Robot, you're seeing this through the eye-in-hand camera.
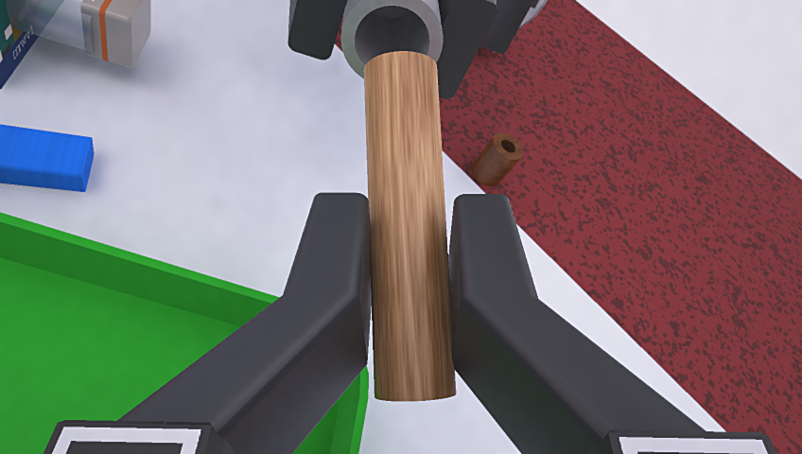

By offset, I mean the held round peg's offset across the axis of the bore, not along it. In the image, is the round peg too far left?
No
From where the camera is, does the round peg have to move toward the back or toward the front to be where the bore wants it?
front
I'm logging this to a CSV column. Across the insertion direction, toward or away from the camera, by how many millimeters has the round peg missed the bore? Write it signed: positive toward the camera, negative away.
-3
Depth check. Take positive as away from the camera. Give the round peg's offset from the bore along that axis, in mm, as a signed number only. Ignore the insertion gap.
+3
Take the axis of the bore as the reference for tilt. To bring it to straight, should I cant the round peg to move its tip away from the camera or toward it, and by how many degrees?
Tip away from the camera, 32.1°
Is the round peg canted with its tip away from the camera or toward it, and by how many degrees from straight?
Tip toward the camera, 32.1°
